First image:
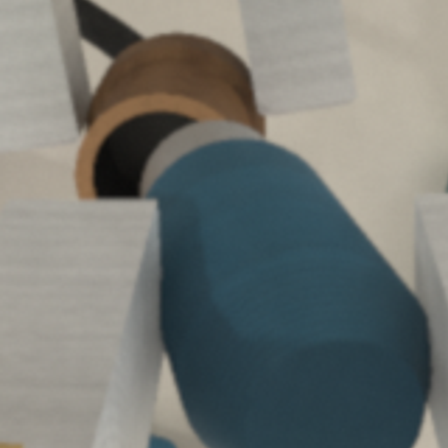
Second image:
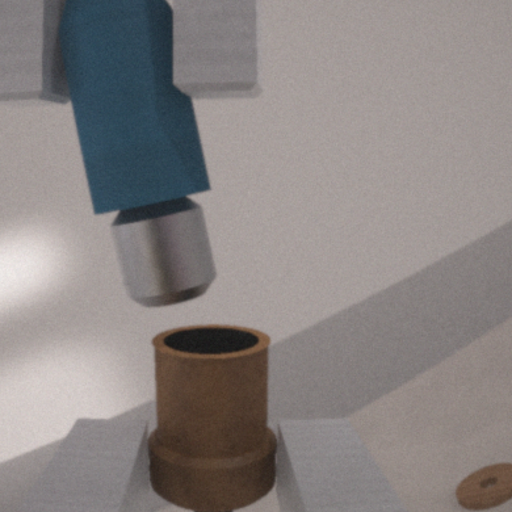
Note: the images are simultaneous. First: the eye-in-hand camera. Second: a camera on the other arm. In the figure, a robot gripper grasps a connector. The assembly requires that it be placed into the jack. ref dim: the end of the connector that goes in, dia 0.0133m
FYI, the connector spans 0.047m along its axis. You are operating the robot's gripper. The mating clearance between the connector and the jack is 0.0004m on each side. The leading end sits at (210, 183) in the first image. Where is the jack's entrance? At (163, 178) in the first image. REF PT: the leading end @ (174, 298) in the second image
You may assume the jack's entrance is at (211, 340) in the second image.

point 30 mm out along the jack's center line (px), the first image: (131, 300)
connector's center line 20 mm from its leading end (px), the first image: (250, 260)
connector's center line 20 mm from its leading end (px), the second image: (143, 160)
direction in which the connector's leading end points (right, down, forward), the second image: [0.21, 0.98, 0.05]
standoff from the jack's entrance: 6.6 mm
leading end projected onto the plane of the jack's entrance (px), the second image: (175, 342)
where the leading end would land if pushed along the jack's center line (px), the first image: (214, 161)

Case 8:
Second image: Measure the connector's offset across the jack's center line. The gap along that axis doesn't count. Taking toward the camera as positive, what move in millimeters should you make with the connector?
-0.8 mm

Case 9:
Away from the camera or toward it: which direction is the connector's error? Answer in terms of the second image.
Toward the camera.

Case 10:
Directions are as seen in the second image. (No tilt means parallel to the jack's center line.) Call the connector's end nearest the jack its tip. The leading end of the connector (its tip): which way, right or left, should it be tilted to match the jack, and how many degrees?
Left, 11°

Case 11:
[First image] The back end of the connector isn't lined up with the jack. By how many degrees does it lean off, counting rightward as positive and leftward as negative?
+11°
